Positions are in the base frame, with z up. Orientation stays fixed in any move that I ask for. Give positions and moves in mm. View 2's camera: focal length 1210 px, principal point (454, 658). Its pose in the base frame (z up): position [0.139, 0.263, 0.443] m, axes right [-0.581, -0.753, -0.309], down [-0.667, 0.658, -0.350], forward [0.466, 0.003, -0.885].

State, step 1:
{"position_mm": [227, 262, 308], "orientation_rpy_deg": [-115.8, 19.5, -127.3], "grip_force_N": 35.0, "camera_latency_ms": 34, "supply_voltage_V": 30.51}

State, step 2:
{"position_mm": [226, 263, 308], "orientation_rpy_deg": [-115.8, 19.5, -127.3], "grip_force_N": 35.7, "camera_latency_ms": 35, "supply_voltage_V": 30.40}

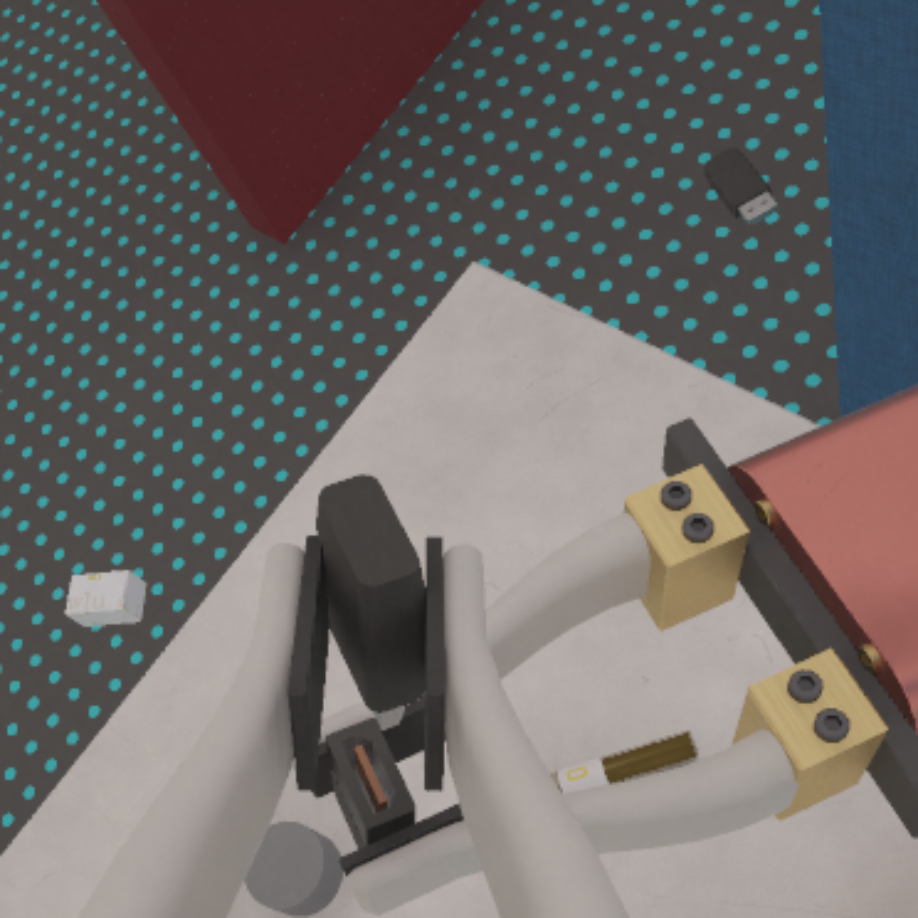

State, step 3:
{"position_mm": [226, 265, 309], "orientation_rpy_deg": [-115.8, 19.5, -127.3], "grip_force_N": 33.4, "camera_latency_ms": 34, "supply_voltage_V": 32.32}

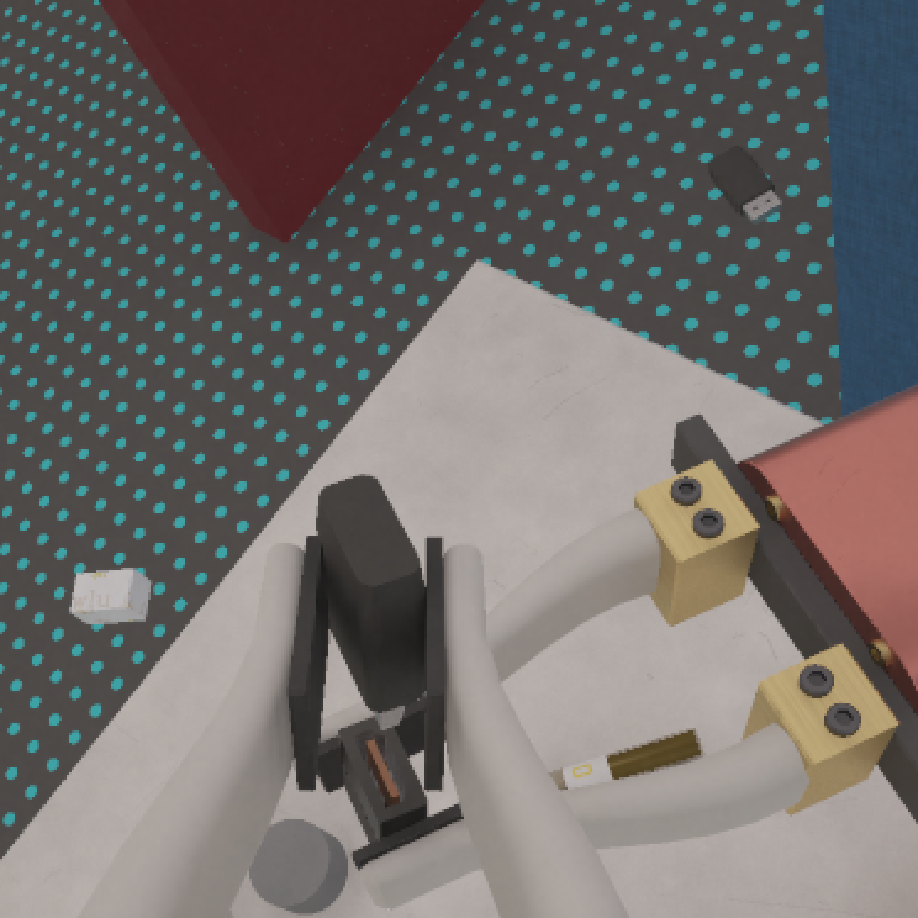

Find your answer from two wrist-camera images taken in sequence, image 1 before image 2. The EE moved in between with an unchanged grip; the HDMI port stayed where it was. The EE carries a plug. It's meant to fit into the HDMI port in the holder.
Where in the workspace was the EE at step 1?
[227, 262, 308]
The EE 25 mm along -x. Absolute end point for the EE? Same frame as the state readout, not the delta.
[201, 265, 309]
